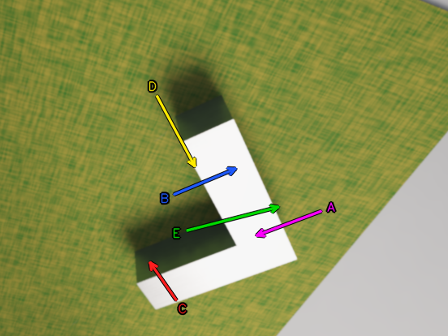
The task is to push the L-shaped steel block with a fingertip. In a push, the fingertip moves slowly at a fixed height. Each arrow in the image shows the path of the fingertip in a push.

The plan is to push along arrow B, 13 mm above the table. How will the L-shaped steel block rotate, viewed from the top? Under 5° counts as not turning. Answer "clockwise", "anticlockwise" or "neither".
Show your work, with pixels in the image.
The push goes from (174, 194) to (235, 168).
In the image, it goes mostly right.
The center of mass is at (219, 219).
The push's line passes above the center of mass.
Pushing right, above the center of mass, turns it clockwise.
Answer: clockwise
